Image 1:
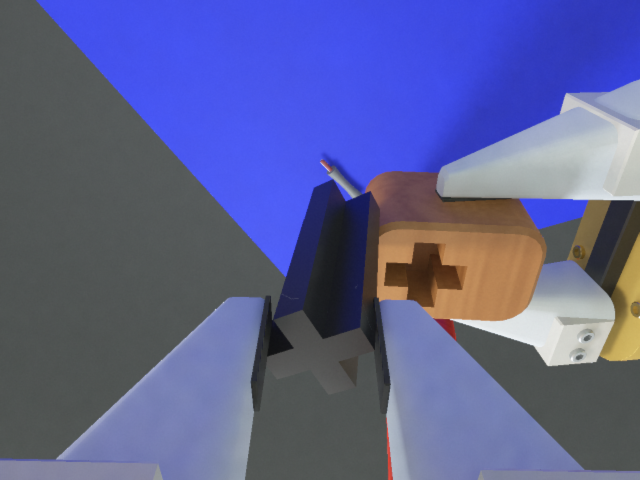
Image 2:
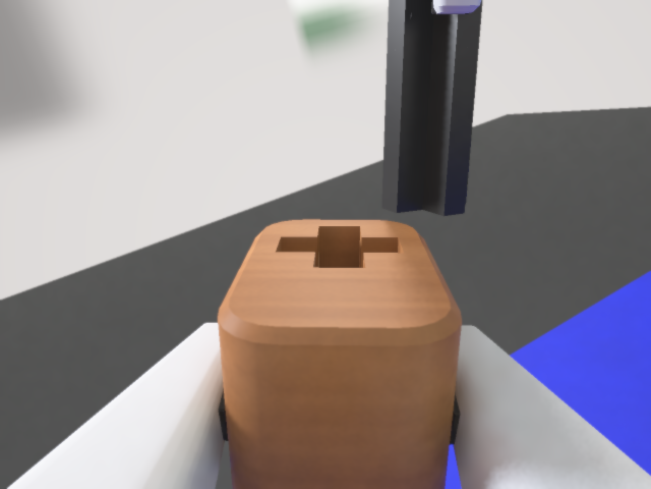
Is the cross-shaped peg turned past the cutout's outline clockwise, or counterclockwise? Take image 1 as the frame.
counterclockwise

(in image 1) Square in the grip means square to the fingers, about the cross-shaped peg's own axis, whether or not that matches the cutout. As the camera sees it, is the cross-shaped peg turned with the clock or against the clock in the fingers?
against

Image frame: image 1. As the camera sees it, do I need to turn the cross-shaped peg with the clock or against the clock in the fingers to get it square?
with

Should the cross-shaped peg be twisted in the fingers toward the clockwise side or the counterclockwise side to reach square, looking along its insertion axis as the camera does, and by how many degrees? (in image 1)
the clockwise side, 29 degrees

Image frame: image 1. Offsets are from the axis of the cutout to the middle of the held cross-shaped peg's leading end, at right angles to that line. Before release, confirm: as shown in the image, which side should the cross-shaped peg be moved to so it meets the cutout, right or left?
Right

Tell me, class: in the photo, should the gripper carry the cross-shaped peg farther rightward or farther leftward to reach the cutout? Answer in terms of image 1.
It should carry it farther rightward.

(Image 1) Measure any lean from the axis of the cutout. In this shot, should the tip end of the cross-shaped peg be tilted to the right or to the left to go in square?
It should be tilted to the left.

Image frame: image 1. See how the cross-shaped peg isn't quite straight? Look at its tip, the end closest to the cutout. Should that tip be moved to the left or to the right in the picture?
Left

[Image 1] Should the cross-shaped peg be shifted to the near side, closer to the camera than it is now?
No

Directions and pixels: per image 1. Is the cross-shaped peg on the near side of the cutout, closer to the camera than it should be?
Yes

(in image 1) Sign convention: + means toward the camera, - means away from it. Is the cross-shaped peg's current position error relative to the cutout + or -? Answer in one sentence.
The error is +.
